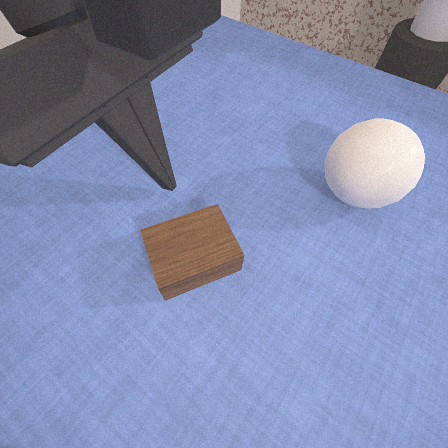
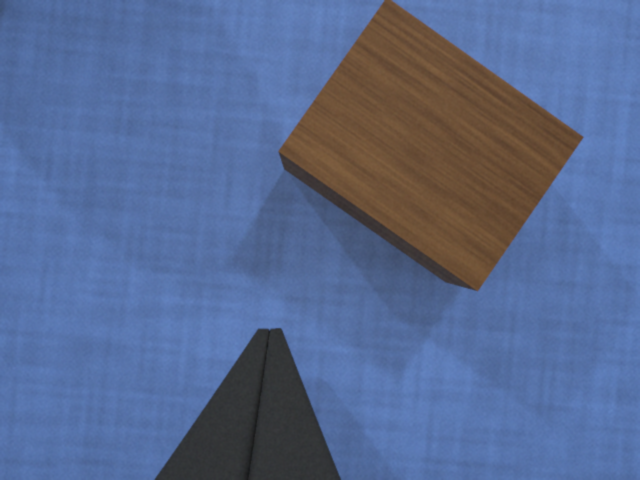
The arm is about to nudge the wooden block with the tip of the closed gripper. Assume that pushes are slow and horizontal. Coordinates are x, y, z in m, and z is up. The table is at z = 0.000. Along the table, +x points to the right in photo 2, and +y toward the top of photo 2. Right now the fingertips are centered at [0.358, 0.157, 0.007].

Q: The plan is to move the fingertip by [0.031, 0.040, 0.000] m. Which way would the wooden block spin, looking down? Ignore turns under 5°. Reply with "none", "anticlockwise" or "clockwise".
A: none
